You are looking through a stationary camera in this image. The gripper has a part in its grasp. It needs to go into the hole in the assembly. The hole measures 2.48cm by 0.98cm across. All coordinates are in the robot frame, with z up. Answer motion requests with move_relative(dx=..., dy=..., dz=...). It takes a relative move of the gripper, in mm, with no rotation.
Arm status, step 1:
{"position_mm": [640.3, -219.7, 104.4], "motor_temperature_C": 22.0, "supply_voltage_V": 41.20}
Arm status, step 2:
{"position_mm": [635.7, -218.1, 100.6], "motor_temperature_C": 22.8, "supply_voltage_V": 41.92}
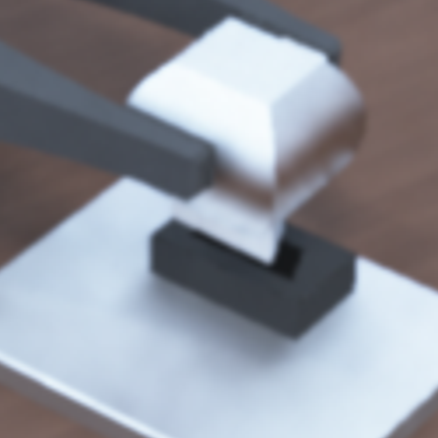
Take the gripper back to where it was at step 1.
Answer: move_relative(dx=4.6, dy=-1.6, dz=3.8)
